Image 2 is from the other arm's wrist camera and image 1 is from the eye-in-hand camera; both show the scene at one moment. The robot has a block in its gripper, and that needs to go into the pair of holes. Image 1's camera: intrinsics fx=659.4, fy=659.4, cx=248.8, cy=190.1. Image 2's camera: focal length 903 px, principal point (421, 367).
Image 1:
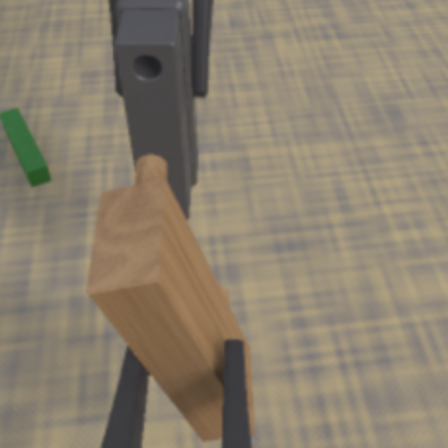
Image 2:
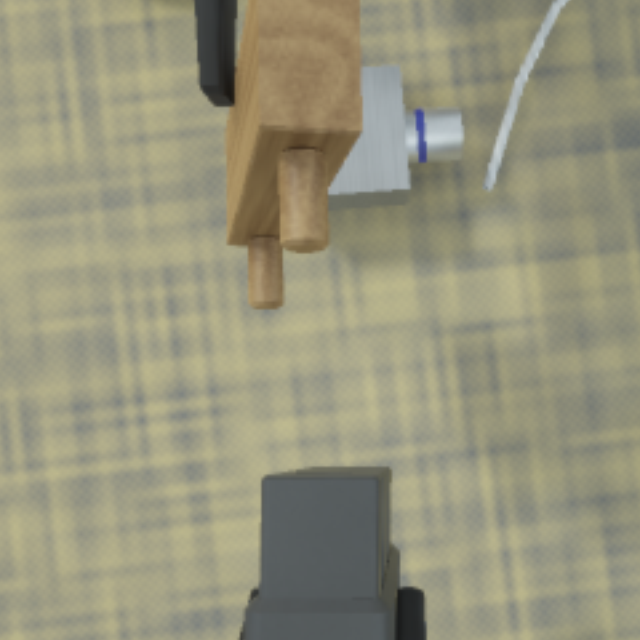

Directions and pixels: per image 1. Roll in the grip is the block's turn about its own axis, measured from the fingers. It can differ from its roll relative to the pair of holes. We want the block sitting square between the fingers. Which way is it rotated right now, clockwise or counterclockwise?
Right now it's rotated counterclockwise, by 15°.

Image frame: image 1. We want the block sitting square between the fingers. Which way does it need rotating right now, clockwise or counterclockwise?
It needs rotating clockwise, by 15°.

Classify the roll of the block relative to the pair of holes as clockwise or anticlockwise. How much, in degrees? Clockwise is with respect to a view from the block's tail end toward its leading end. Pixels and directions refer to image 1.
anticlockwise, 15 deg

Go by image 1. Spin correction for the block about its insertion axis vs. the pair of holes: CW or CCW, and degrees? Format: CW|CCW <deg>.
CW 15

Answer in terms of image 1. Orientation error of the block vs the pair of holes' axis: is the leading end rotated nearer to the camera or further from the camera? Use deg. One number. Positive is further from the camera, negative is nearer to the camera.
0

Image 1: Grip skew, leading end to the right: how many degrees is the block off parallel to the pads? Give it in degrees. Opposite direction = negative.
-2

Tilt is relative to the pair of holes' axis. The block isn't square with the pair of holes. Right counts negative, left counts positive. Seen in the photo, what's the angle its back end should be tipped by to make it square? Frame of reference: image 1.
2°

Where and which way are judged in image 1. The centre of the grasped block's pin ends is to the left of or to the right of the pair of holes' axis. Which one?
right

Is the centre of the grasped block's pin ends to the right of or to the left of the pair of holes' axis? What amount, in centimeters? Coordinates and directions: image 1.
right, 0.9 cm
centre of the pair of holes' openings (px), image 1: (156, 144)
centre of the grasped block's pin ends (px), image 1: (188, 234)
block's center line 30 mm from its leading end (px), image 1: (185, 363)
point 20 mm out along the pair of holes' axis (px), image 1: (148, 207)
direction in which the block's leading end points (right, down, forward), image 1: [-0.05, -0.73, 0.68]
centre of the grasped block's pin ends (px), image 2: (282, 283)
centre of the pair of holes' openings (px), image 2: (341, 469)
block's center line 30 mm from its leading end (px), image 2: (278, 76)
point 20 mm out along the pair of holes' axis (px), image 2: (343, 324)
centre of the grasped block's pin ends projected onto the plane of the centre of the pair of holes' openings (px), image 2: (278, 469)
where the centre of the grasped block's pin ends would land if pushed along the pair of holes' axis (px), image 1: (194, 149)

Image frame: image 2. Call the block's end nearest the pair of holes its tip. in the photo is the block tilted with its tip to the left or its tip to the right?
right

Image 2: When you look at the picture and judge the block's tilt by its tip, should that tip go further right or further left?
The tip should go further left.
